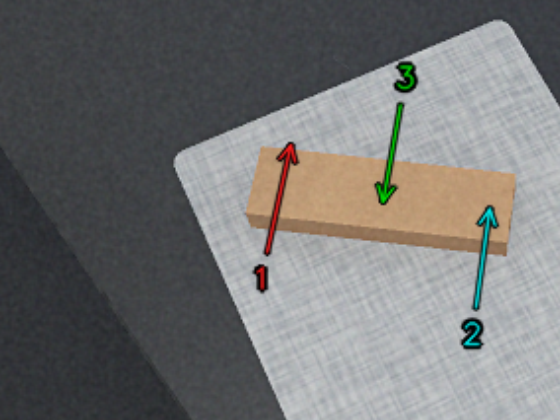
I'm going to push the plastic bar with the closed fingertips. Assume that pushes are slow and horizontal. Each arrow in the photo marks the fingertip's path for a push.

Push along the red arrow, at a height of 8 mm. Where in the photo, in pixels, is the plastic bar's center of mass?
(382, 200)

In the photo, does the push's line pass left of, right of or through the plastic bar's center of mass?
Left of it

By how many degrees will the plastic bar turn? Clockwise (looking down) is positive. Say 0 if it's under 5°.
41
